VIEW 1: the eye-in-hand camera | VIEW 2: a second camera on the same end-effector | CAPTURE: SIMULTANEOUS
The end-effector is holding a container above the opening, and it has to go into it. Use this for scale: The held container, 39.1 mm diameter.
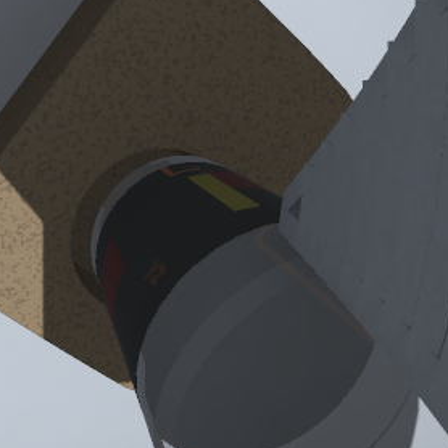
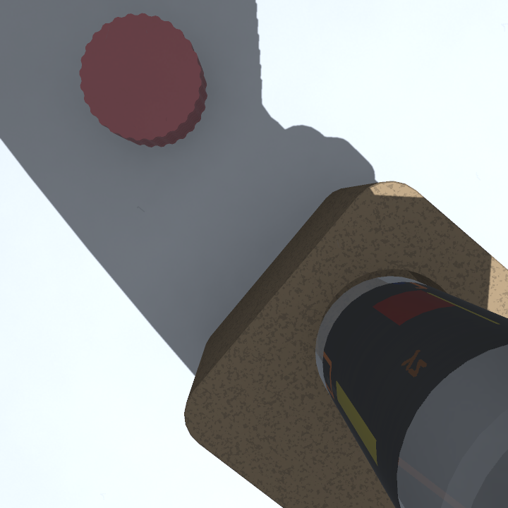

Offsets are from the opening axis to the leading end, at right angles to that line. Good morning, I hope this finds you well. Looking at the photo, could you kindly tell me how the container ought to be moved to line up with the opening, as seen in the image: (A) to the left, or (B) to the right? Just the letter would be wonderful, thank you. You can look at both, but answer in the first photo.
A
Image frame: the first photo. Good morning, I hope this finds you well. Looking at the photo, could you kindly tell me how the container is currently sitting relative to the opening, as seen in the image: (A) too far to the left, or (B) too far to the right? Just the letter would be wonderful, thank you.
B
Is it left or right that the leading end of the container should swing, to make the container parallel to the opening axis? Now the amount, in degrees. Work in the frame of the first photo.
5° left
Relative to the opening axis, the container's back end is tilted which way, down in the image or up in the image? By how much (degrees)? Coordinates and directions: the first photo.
0°
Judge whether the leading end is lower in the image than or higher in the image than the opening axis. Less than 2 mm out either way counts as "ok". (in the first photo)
ok
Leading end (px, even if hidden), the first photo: [174, 239]
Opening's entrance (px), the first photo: [156, 235]
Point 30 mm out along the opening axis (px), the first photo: [208, 285]
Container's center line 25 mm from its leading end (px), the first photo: [209, 281]
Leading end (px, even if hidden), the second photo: [383, 345]
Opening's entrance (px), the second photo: [390, 340]
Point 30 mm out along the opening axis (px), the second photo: [436, 386]
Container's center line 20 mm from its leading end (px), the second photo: [419, 375]
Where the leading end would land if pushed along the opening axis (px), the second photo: [379, 340]
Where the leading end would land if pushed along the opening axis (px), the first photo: [168, 233]
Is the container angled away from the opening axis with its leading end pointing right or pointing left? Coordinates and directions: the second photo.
Left
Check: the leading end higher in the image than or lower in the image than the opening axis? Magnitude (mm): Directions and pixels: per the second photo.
0.0 mm
